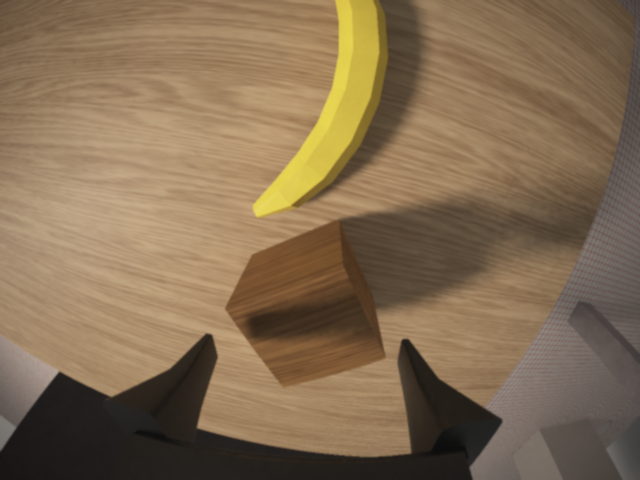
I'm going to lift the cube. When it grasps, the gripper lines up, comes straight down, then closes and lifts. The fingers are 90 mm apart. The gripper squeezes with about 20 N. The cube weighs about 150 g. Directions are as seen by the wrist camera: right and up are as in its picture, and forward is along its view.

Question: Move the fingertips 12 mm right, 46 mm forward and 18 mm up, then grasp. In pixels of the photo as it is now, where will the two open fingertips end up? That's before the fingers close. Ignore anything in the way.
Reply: (255, 295) and (400, 297)

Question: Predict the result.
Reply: A finger hits the cube on the way in.

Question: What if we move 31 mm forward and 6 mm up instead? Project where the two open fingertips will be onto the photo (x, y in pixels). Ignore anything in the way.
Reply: (231, 319) and (386, 322)

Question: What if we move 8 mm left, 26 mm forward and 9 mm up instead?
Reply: (216, 315) and (374, 319)

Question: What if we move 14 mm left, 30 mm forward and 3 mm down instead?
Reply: (209, 331) and (361, 337)

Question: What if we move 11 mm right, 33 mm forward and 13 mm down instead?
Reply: (252, 349) and (402, 351)

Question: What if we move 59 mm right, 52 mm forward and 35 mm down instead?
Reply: (330, 370) and (457, 364)

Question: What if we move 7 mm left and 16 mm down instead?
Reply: (204, 372) and (382, 380)

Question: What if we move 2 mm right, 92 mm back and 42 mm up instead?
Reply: (76, 291) and (538, 300)
